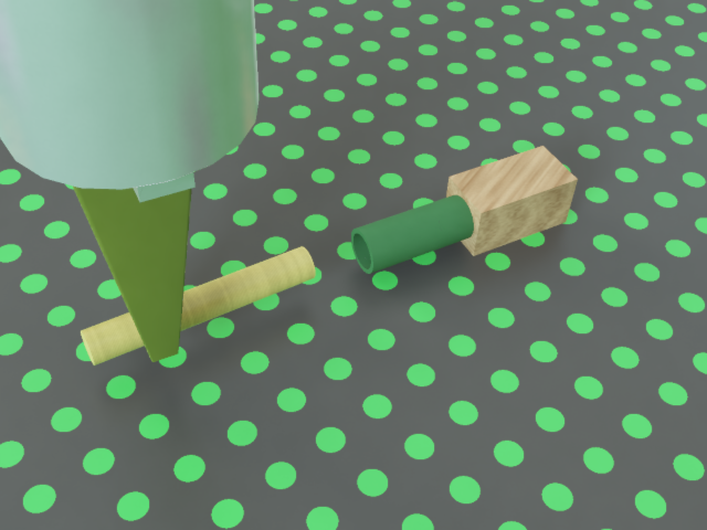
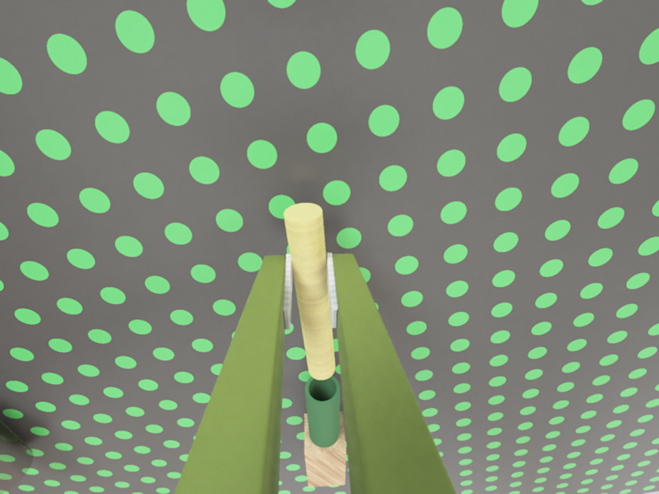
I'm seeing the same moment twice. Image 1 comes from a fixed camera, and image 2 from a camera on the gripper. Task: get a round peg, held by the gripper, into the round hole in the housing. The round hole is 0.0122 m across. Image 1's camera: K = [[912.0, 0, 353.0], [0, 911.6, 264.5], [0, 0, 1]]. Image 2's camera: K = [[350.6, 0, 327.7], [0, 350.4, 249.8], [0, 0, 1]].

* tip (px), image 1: [307, 262]
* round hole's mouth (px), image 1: [361, 251]
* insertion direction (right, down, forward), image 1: [0.89, -0.31, 0.34]
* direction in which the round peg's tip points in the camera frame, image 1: [0.86, -0.34, 0.37]
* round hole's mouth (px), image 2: [322, 388]
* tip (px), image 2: [321, 367]
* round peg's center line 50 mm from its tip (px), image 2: [310, 270]
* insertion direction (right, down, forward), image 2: [0.01, 0.81, 0.59]
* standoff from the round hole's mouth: 19.5 mm
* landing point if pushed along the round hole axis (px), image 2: [323, 395]
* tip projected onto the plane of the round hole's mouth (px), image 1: [362, 243]
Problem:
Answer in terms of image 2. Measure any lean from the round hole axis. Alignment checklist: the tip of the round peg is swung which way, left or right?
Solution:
right
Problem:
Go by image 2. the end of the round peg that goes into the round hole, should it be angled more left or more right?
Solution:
left
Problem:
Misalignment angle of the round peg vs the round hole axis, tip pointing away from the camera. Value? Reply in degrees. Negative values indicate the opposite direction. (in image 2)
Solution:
0
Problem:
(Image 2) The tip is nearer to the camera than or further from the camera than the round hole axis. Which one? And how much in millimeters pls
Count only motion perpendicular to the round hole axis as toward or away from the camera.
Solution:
nearer, 3.5 mm
